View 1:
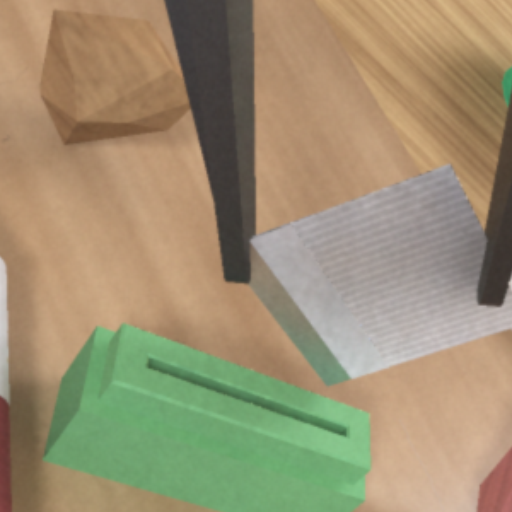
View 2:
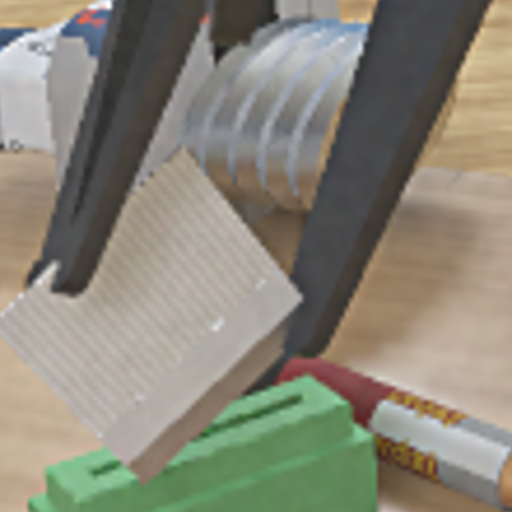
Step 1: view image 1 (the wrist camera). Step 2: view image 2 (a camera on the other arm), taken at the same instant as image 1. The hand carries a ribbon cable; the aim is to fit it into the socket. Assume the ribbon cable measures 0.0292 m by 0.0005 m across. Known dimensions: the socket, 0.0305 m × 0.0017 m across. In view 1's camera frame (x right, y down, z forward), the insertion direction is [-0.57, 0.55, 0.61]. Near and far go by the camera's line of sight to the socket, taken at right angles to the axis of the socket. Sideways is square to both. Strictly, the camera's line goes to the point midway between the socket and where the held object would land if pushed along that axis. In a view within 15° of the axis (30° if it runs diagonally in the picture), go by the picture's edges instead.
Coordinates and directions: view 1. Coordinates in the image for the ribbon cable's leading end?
[278, 322]
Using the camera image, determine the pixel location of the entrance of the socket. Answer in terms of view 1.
[253, 398]
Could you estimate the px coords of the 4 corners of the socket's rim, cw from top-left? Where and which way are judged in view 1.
[149, 355], [347, 426], [347, 436], [148, 366]
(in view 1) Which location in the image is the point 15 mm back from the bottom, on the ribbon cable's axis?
[377, 288]
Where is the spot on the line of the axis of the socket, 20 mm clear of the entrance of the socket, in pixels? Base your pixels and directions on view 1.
[330, 315]
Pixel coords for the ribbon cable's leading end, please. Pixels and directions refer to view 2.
[231, 401]
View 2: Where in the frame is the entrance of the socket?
[199, 434]
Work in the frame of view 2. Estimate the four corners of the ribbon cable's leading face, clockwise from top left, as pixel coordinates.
[147, 479], [313, 322], [315, 323], [148, 481]
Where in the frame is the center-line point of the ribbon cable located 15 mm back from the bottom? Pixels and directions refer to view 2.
[164, 325]
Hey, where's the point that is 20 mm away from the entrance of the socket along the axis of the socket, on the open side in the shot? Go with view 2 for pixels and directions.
[185, 290]
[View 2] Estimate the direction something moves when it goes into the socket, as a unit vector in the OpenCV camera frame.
[0.09, 0.93, 0.34]
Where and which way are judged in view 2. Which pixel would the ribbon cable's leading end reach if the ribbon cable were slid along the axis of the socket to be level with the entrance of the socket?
[236, 456]
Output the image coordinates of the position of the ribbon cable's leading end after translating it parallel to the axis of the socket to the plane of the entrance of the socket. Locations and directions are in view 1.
[251, 353]
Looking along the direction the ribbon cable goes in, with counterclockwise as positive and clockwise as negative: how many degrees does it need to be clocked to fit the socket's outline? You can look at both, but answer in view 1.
4°
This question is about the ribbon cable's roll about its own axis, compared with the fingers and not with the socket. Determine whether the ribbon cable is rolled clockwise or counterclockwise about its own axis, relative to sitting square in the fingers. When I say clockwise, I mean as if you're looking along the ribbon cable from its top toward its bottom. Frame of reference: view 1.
Counterclockwise
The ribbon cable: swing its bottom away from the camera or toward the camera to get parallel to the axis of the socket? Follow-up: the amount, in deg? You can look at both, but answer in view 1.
16° away
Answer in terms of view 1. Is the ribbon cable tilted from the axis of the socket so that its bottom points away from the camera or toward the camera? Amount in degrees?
16° toward
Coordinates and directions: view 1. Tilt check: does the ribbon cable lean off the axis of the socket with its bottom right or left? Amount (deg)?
27° left
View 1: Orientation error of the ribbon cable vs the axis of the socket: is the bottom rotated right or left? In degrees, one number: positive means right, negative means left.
-27
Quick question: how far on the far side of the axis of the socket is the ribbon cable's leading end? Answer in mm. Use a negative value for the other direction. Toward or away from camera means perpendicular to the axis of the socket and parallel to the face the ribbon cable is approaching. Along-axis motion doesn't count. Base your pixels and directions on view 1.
6.3
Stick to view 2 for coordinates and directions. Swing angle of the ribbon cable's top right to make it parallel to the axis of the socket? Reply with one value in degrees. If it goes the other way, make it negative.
27
